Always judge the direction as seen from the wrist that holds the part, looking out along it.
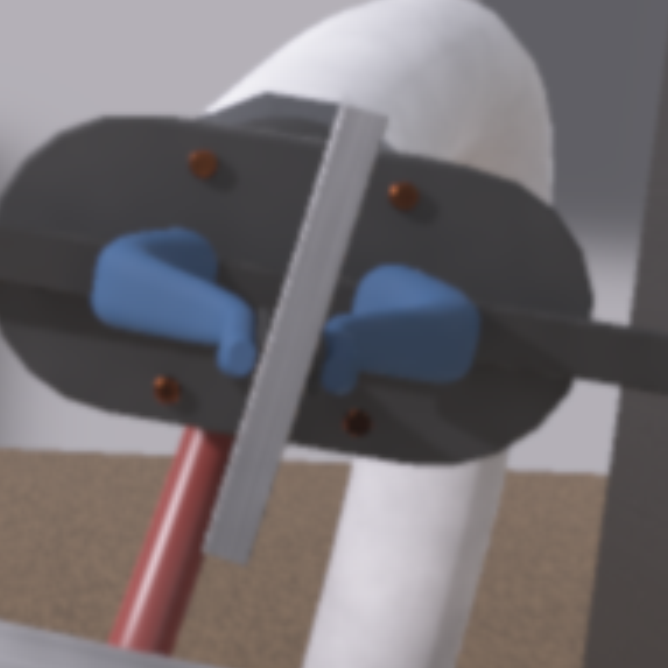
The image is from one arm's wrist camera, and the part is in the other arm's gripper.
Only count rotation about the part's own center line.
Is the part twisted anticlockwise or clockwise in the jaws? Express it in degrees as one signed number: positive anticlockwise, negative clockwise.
7
